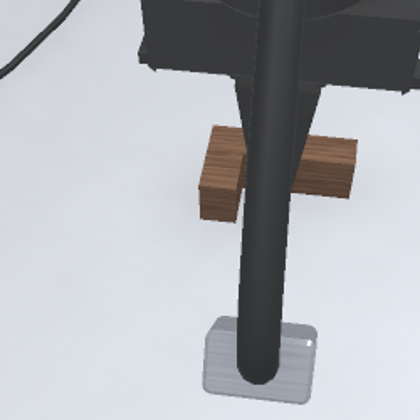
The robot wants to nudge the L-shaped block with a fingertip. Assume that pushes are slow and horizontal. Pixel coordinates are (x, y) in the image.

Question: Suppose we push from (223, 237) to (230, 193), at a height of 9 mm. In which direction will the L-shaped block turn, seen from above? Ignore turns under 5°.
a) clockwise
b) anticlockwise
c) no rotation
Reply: a
